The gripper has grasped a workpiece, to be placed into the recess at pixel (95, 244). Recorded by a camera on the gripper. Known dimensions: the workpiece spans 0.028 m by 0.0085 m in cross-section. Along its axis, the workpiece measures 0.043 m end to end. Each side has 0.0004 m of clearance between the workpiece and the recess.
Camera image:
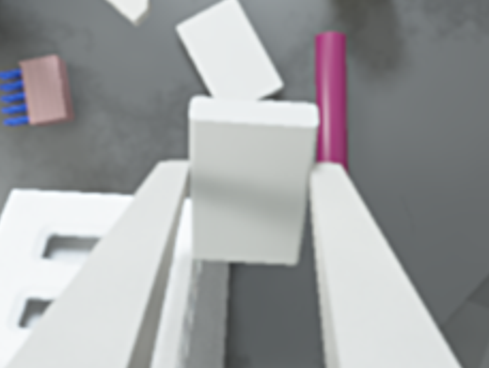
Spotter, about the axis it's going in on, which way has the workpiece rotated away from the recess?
Counterclockwise
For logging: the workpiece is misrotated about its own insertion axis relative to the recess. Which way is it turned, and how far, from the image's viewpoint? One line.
counterclockwise 3 degrees
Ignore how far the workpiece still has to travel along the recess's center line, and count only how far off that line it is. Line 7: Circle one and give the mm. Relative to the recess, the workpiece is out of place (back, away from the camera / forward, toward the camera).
Forward, toward the camera, 11.4 mm
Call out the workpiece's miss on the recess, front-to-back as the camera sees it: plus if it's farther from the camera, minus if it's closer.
-11.4 mm
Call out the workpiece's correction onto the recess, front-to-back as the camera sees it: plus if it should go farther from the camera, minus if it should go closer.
+11.4 mm
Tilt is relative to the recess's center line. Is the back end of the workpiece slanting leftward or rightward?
It slants rightward.
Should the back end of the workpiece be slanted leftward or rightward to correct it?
It should be slanted leftward.
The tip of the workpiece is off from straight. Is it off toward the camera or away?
toward
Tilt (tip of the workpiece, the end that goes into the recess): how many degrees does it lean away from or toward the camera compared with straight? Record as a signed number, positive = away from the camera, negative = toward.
-8°
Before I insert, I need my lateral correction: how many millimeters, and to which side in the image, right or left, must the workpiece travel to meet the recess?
37.8 mm, left
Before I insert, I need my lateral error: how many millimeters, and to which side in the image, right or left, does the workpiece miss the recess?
37.8 mm, right
